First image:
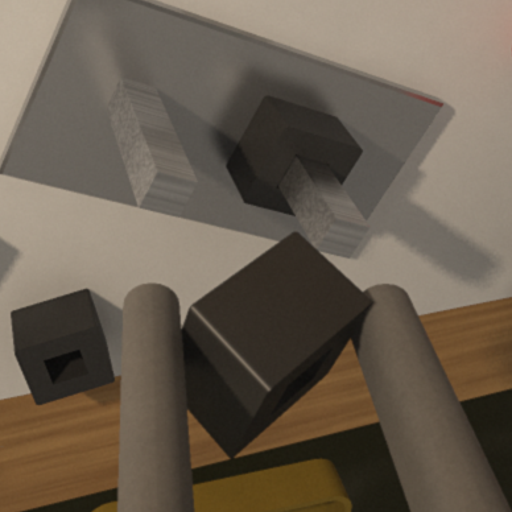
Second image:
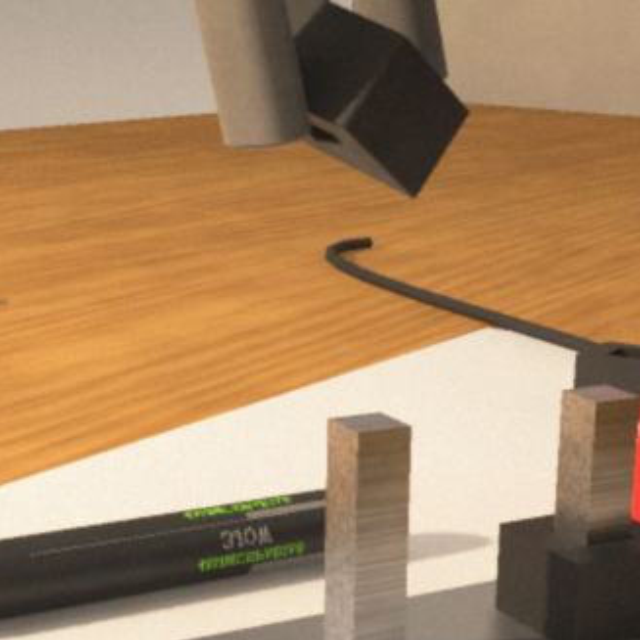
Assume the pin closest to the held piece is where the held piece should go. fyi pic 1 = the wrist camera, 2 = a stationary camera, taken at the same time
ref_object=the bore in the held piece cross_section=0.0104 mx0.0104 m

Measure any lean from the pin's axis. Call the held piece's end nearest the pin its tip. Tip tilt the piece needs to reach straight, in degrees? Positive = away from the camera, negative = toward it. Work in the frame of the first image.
+27°

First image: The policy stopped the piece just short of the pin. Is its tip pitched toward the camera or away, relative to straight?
Its tip is pitched toward the camera.

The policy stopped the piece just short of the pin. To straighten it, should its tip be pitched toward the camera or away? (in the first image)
Its tip should be pitched away from the camera.

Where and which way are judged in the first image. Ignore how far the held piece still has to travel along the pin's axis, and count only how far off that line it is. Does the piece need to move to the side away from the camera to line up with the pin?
Yes

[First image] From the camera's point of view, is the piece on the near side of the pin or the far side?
The near side.

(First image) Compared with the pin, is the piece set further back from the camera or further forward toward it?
Further forward

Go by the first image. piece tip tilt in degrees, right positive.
-22

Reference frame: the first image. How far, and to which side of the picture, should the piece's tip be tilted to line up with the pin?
22° to the right

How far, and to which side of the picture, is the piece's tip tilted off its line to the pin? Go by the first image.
22° to the left
